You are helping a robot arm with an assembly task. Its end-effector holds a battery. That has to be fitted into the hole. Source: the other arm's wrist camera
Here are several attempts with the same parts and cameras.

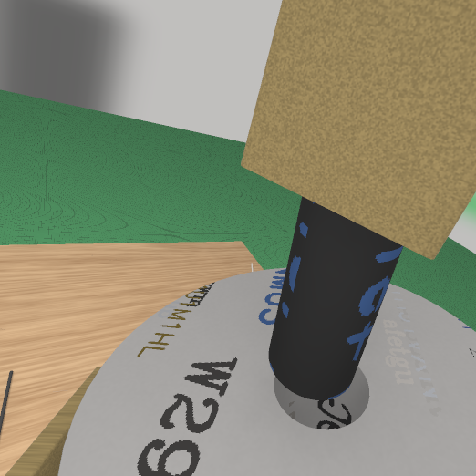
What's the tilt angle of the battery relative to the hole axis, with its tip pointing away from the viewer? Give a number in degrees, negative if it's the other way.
4.9
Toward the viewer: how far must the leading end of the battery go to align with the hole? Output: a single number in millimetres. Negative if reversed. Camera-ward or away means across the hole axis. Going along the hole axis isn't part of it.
-1.9
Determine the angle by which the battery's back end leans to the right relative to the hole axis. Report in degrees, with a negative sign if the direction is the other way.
10.9
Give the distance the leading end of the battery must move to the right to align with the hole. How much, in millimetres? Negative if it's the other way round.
1.9
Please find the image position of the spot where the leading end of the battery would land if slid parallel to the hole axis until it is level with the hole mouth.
x=309, y=391
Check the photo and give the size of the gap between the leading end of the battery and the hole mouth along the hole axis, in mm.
6.7

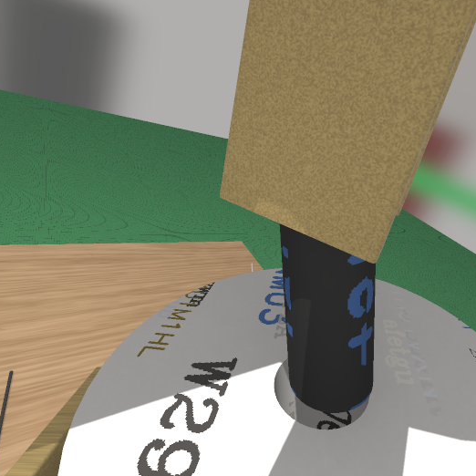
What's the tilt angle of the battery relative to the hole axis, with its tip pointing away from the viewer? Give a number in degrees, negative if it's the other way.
-2.0
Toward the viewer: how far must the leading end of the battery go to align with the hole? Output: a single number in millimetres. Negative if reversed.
-0.4
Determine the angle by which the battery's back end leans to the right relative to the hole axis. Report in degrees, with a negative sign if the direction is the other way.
-3.4
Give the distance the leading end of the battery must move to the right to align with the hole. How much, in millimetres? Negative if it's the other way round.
-1.6
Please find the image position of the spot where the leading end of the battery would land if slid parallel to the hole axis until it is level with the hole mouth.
x=329, y=386
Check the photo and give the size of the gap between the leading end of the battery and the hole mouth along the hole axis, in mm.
1.9

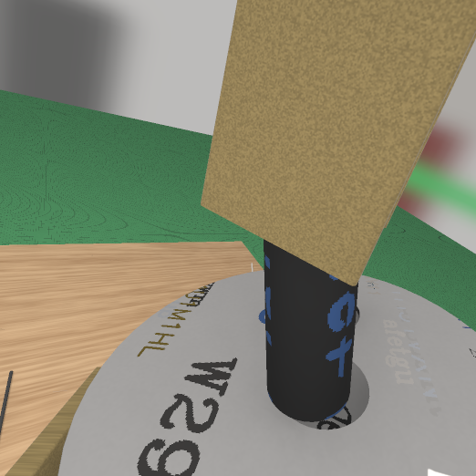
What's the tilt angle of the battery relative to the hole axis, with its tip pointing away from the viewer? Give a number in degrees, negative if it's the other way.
0.0
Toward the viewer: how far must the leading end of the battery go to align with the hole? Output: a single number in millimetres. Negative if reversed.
-1.2
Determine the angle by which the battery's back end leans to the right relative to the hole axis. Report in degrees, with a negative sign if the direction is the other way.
0.0
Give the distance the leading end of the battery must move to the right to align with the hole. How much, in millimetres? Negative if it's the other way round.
2.2
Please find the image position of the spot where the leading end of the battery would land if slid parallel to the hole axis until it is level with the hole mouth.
x=308, y=387
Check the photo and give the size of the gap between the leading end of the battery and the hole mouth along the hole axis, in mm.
0.8

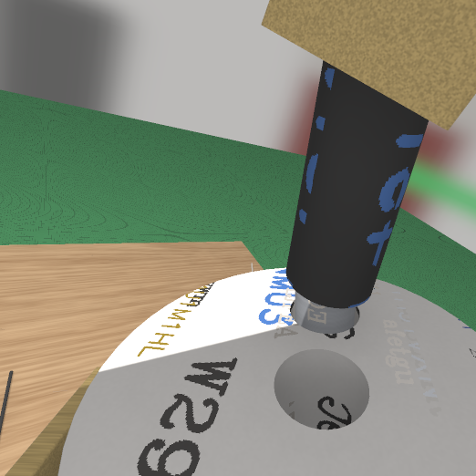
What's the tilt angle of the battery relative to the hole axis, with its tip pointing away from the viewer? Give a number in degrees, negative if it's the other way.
6.6
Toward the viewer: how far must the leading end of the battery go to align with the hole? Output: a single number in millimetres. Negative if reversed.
2.3
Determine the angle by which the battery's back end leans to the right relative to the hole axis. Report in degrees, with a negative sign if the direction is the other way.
9.3
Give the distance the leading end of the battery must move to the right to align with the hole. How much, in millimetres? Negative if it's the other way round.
-0.5
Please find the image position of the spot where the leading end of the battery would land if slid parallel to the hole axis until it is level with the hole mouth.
x=324, y=373
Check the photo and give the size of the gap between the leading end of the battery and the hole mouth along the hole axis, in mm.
19.7

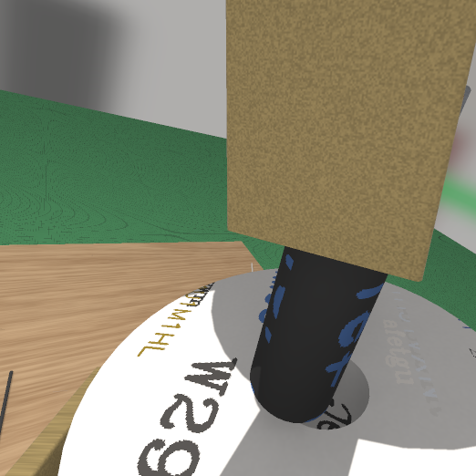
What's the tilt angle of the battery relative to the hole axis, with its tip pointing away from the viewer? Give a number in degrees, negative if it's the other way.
5.4
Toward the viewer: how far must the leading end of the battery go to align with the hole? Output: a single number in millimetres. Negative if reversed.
-2.0
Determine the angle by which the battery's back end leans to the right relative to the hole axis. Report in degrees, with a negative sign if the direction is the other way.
14.1
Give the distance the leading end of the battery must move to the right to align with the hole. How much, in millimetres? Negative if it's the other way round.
5.2
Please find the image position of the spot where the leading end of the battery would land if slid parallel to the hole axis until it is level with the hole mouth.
x=290, y=391
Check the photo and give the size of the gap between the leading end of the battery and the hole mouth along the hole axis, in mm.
2.3
